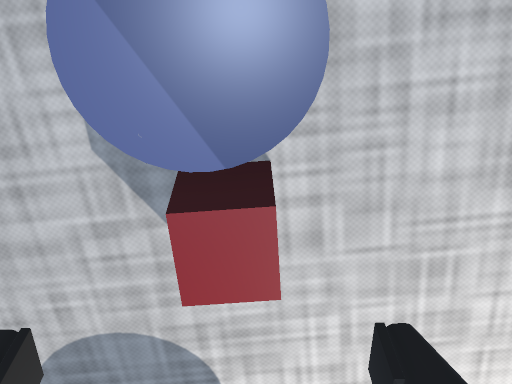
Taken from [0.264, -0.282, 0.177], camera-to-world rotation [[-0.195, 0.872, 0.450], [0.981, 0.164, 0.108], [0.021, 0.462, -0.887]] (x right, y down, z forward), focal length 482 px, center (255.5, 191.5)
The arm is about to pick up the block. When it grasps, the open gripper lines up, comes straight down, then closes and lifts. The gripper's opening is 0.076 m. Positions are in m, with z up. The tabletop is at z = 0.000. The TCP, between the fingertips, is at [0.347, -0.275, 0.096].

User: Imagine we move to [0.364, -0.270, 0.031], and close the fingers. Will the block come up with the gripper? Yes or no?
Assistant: Yes

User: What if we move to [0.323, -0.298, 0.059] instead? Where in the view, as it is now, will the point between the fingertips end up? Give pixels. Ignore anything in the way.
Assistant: [145, 169]

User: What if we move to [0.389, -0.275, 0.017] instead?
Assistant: [204, 280]

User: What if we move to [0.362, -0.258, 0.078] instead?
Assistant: [264, 346]

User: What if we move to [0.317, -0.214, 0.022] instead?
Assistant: [405, 150]

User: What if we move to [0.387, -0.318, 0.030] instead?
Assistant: [89, 281]

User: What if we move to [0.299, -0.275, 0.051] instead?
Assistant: [244, 92]
